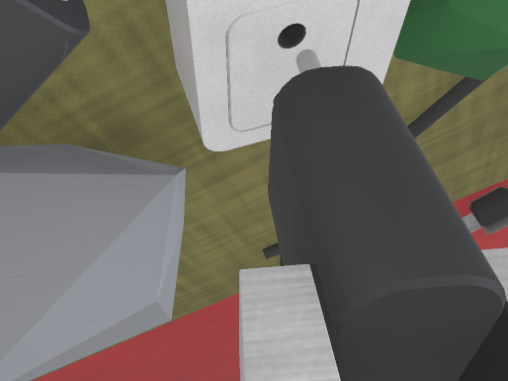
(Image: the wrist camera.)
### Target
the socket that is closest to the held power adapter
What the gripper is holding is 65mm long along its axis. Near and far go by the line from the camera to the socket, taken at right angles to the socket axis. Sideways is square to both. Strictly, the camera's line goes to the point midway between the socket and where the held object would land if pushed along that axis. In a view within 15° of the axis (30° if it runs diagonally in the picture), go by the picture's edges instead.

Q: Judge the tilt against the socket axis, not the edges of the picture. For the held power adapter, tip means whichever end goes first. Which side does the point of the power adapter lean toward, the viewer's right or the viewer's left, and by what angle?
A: The viewer's right, 4°
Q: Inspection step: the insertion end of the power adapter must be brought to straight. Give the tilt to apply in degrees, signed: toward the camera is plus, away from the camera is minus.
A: 19°
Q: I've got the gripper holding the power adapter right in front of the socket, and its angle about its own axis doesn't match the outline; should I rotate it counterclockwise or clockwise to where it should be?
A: Rotate it 4° counterclockwise.
